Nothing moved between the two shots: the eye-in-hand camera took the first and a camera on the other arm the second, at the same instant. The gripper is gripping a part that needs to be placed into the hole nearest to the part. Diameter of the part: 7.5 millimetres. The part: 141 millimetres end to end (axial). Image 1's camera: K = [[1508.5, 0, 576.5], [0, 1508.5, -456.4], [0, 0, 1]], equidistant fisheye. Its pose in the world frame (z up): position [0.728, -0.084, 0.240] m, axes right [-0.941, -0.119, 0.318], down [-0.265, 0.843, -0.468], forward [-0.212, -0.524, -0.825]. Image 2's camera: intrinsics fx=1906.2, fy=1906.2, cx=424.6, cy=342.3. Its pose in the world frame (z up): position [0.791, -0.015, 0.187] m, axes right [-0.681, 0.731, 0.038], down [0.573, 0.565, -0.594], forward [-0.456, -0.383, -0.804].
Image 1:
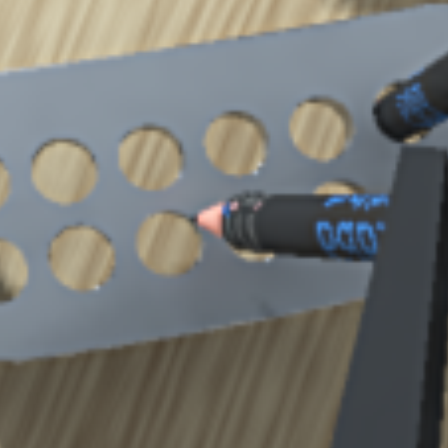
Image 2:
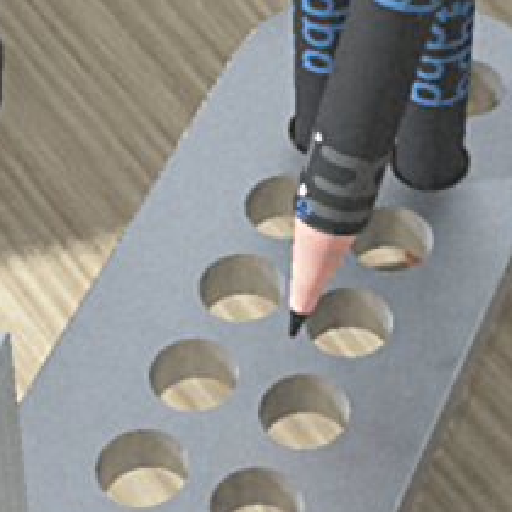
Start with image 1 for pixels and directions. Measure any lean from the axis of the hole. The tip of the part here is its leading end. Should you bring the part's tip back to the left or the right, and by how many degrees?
The right, 21°
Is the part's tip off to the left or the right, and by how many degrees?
The left, 21°
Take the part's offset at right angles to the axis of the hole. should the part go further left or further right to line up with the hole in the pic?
further left
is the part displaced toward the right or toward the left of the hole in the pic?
toward the right
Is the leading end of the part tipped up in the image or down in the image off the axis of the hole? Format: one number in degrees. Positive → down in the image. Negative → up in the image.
-3
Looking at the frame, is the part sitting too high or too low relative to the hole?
Too high
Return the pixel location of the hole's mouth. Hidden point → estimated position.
[169, 243]
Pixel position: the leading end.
[193, 219]
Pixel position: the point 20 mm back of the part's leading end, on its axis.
[264, 223]
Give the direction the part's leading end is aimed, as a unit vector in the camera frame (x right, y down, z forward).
[-0.63, 0.34, 0.69]
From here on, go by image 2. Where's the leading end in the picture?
[292, 335]
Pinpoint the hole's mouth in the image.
[304, 410]
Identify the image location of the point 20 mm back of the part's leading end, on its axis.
[342, 172]
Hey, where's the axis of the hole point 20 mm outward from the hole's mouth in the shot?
[301, 289]
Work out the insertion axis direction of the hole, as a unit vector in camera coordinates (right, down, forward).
[-0.04, 0.59, 0.80]
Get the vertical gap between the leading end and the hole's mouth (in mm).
7.3
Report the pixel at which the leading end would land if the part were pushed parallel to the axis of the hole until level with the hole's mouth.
[293, 378]
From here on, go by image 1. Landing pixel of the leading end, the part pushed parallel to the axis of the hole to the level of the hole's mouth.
[189, 221]
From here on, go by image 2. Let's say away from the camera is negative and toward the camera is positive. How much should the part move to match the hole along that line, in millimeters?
+4.1 mm
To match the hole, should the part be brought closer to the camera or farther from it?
Closer
